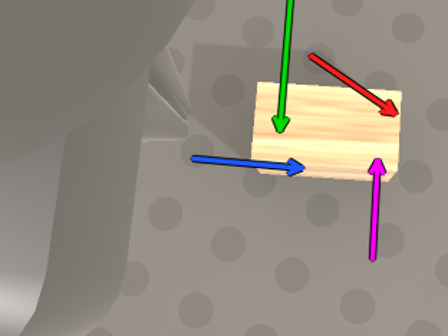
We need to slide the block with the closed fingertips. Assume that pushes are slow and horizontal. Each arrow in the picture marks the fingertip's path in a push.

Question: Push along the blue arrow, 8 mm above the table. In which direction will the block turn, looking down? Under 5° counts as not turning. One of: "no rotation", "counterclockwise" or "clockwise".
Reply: counterclockwise
